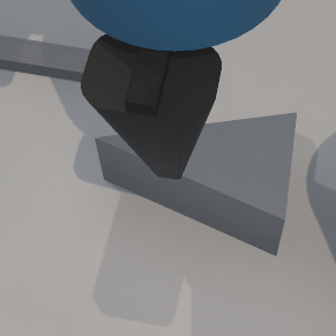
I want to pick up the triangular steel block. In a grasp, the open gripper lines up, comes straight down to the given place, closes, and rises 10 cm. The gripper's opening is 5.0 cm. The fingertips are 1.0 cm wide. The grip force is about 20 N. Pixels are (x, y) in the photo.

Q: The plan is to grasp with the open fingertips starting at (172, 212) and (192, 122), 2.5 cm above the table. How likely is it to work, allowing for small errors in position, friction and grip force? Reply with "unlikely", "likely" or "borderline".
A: borderline
